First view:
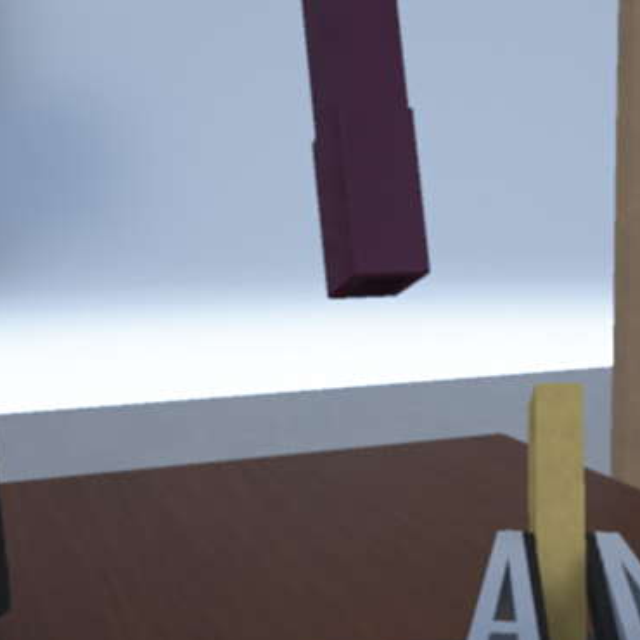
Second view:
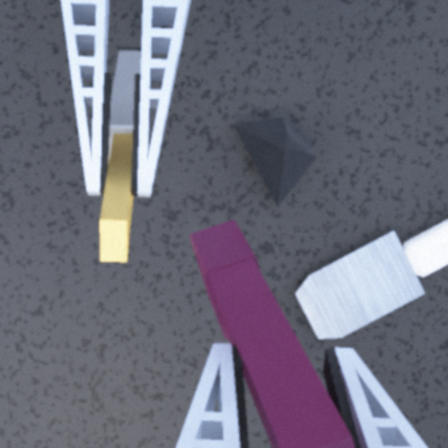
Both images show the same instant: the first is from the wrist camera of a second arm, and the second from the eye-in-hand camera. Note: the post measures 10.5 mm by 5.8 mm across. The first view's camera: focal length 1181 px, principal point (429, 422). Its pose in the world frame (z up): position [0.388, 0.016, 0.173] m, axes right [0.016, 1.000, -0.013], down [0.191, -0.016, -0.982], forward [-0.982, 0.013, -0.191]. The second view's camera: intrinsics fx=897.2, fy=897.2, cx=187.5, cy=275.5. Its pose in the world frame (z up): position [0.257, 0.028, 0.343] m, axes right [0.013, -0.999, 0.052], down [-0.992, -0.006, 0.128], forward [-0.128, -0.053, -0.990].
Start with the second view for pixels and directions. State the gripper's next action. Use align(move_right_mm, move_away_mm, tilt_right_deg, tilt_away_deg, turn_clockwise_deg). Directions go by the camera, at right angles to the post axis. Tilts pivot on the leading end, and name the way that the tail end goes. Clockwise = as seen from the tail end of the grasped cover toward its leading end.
align(-22.9, 4.4, -7, 11, 18)

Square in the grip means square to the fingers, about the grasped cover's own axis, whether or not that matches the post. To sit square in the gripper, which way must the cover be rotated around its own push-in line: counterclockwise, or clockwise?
It must be rotated clockwise, by 19 degrees.

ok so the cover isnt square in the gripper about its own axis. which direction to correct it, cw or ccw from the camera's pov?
cw

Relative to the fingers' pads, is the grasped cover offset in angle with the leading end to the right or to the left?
left
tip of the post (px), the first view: (554, 395)
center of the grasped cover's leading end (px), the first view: (377, 287)
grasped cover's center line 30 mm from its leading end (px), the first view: (353, 58)
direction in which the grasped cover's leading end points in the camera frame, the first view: [0.11, 0.99, -0.07]
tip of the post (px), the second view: (113, 241)
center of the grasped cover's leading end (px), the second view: (221, 257)
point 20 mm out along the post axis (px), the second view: (107, 292)
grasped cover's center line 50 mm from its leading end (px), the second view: (276, 375)
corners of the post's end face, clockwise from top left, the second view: (99, 220), (126, 220), (126, 261), (100, 261)
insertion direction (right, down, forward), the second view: [0.00, -0.55, 0.84]
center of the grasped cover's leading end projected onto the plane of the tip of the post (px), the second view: (219, 227)
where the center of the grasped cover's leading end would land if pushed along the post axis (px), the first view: (374, 381)

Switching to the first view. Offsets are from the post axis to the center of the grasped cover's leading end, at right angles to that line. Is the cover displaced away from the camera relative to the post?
No

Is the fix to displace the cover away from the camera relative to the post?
Yes
